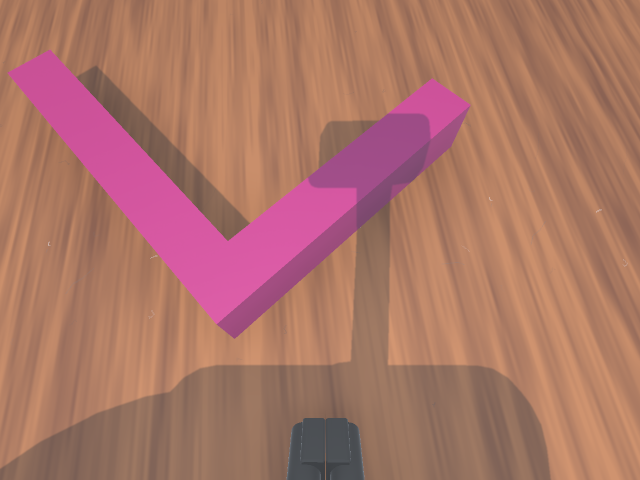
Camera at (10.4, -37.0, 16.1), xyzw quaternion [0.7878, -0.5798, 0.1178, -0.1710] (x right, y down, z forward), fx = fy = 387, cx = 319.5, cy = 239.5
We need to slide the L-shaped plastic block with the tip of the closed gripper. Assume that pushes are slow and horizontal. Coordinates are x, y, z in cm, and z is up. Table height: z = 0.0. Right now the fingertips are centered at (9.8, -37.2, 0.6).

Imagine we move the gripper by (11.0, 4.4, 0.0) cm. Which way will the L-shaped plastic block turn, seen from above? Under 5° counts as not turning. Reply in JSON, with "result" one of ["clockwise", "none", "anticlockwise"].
{"result": "anticlockwise"}

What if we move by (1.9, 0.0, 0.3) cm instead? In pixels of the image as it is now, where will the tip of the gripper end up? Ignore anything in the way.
(340, 377)
